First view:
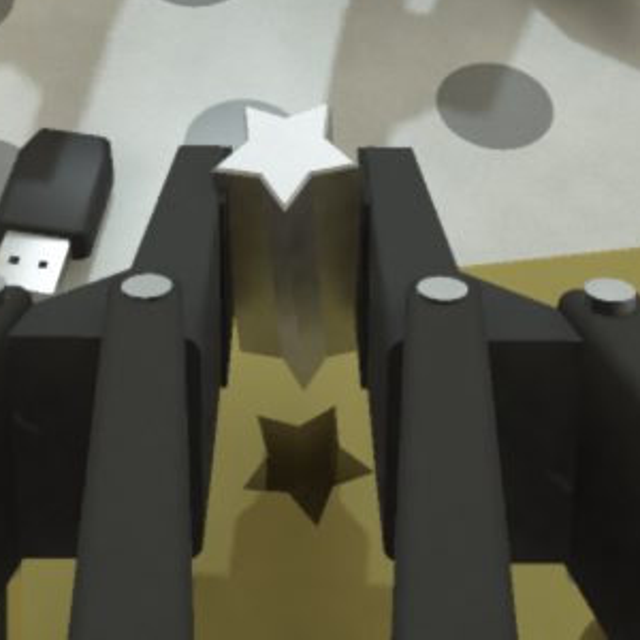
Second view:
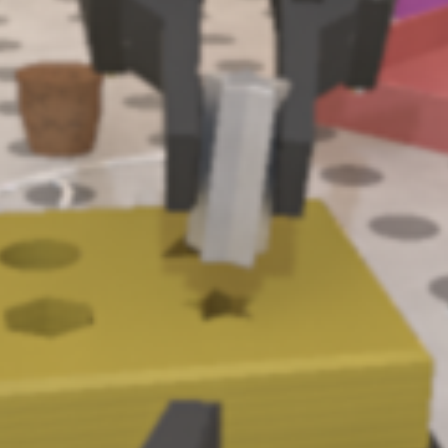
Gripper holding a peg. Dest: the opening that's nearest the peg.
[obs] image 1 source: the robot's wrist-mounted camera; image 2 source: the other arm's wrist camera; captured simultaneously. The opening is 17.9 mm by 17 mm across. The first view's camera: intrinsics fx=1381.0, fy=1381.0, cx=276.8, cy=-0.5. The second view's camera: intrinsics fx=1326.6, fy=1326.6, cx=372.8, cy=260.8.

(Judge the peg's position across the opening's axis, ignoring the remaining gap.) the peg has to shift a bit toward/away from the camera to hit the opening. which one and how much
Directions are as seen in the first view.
toward, 9.1 mm

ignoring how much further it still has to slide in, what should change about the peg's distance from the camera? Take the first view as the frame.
make it closer

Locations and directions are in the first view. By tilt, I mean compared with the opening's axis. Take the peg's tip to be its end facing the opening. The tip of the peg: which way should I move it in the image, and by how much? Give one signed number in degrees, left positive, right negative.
5.8°

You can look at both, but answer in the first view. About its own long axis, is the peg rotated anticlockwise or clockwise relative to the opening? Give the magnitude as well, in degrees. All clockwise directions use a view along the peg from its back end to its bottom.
clockwise, 9.7°

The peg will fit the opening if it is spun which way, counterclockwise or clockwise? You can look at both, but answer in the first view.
counterclockwise

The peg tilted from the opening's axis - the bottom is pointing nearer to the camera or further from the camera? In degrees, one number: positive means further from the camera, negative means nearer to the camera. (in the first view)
0.6
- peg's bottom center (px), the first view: [304, 333]
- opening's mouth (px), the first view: [305, 460]
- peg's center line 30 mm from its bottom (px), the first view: [289, 189]
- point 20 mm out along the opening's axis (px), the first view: [312, 380]
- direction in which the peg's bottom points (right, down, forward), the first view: [0.07, 0.73, 0.68]
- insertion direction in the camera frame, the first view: [-0.03, 0.73, 0.68]
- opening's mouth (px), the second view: [221, 305]
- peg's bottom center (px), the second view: [226, 253]
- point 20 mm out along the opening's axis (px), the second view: [222, 220]
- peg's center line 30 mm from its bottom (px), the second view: [243, 115]
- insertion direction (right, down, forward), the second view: [-0.06, 0.92, 0.39]
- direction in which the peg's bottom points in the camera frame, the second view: [-0.16, 0.92, 0.37]
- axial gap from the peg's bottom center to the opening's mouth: 16.2 mm
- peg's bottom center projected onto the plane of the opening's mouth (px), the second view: [225, 323]
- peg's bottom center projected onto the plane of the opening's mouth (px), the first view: [299, 399]

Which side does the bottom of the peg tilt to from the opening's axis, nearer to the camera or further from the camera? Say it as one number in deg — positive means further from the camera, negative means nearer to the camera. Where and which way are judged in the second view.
-0.3
